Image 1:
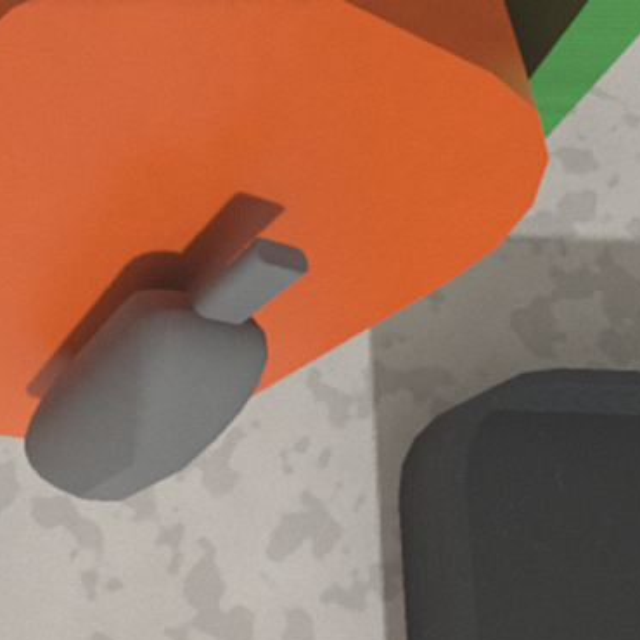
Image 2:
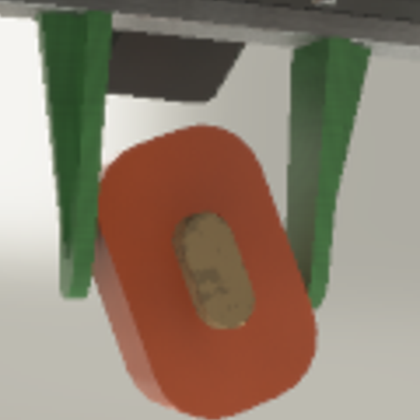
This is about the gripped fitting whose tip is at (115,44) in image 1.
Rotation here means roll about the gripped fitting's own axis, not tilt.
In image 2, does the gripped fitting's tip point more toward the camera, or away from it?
toward

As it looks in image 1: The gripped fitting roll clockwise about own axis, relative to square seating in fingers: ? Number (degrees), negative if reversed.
23.4

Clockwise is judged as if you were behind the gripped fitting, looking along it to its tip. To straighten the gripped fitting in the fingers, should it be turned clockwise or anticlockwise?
anticlockwise

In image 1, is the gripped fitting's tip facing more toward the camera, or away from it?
away

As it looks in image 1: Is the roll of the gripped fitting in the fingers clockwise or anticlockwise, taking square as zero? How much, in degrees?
clockwise, 23.4 degrees
